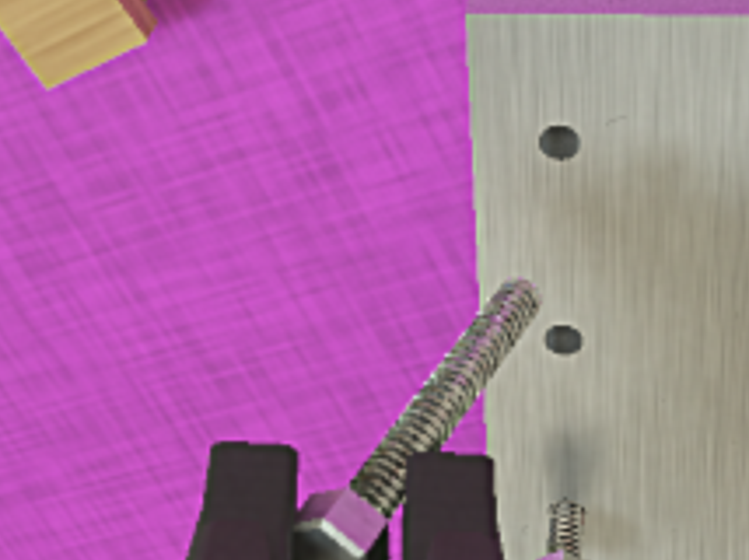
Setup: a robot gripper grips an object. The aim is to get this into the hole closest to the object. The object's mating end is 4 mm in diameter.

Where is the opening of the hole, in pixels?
[559, 142]
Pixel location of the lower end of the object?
[521, 296]
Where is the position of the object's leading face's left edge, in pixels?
[500, 288]
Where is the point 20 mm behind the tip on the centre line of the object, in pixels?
[412, 443]
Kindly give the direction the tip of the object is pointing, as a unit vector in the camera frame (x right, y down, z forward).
[0.47, -0.40, 0.78]
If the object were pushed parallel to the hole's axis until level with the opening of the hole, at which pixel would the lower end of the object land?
[540, 105]
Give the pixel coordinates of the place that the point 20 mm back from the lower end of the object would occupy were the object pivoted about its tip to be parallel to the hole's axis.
[504, 468]
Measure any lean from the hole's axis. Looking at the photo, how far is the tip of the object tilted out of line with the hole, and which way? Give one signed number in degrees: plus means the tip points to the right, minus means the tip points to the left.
20°
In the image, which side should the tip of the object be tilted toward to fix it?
Left
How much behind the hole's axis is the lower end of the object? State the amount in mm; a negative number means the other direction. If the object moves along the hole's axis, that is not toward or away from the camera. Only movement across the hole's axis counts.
-4.2
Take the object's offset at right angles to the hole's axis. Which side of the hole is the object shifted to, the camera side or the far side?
The camera side, 4.2 mm.
